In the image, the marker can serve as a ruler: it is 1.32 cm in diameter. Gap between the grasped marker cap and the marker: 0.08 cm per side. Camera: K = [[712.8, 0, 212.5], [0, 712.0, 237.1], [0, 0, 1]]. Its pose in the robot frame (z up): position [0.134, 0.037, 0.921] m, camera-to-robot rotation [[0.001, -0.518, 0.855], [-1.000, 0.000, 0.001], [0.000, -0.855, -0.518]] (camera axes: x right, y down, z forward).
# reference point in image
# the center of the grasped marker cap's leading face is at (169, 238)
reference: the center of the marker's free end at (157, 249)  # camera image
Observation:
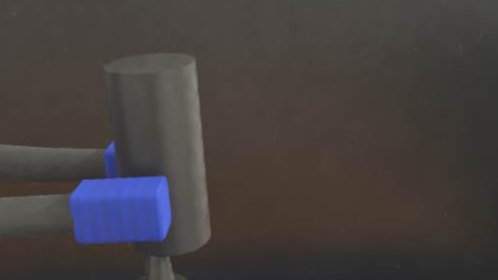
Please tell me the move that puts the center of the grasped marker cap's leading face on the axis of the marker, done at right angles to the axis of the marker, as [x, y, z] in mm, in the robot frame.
[0.3, 2.7, -0.1]
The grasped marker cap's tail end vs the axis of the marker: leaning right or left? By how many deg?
2° left
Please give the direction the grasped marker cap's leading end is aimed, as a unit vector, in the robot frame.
[-0.10, -0.08, -0.99]
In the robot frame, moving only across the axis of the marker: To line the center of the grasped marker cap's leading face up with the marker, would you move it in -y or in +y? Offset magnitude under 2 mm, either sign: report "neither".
+y
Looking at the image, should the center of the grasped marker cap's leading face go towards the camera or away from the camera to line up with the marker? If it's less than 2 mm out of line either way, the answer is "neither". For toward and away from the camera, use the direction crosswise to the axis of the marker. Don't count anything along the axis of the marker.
neither
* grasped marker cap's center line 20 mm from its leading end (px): (158, 143)
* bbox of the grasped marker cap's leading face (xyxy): [128, 221, 210, 257]
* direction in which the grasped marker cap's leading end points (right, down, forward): [0.08, 0.90, 0.43]
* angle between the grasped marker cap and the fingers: 90°
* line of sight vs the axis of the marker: 66°
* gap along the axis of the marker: 2.5 mm
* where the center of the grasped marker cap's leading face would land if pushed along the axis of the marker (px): (170, 250)
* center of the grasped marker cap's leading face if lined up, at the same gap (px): (156, 238)
